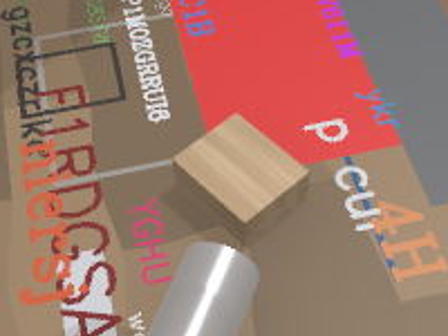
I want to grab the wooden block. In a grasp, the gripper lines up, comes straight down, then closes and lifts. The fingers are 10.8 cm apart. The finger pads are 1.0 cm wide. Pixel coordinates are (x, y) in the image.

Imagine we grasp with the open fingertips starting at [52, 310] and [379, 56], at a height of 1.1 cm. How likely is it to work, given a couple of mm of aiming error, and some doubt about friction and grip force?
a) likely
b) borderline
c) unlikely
b
